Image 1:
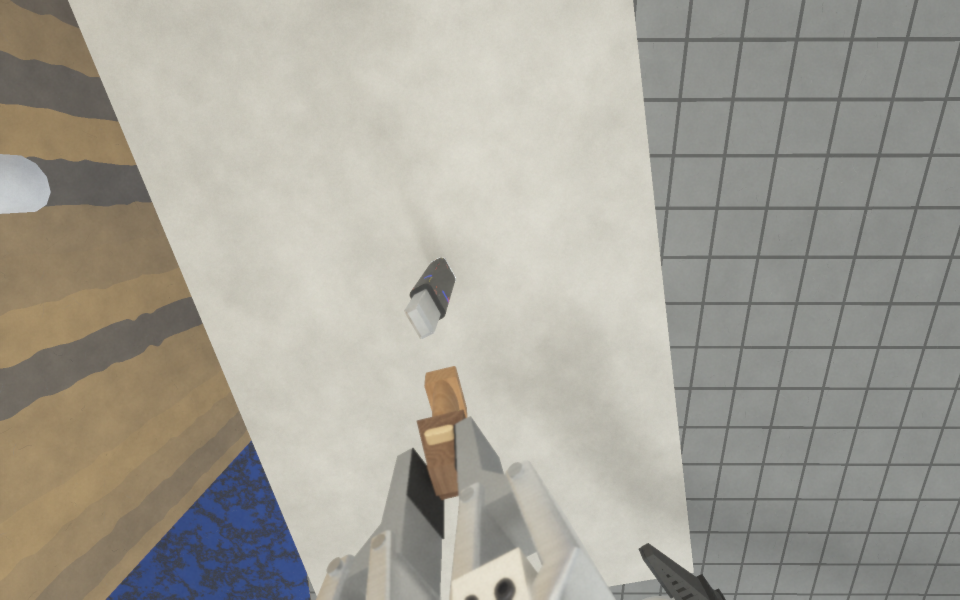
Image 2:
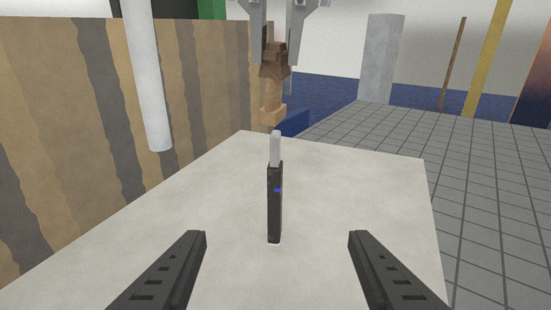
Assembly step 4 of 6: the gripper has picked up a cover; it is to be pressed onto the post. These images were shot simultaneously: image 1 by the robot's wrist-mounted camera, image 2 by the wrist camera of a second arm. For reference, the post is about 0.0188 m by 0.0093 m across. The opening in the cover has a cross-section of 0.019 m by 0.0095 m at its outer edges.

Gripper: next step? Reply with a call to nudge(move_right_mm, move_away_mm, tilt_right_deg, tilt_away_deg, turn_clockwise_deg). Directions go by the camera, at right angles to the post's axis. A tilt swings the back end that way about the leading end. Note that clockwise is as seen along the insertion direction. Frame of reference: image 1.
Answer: nudge(-23.5, -21.5, -5, -1, -15)
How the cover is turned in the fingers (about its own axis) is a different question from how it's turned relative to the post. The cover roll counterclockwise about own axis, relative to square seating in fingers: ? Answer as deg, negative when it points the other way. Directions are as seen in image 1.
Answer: -17
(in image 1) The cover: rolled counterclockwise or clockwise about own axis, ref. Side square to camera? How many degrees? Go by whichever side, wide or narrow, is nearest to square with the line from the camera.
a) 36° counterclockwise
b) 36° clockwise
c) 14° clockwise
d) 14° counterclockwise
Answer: d
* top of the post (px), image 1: [418, 322]
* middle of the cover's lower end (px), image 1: [446, 390]
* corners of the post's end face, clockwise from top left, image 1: [405, 312], [416, 306], [432, 332], [420, 338]
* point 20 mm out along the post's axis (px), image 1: [412, 335]
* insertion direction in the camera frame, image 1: [0.01, -0.26, 0.97]
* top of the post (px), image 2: [275, 132]
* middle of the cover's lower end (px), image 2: [272, 119]
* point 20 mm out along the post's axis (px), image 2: [275, 113]
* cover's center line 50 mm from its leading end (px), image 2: [275, 58]
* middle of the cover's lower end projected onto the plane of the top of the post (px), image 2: [272, 145]
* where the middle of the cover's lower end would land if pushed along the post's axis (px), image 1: [450, 370]
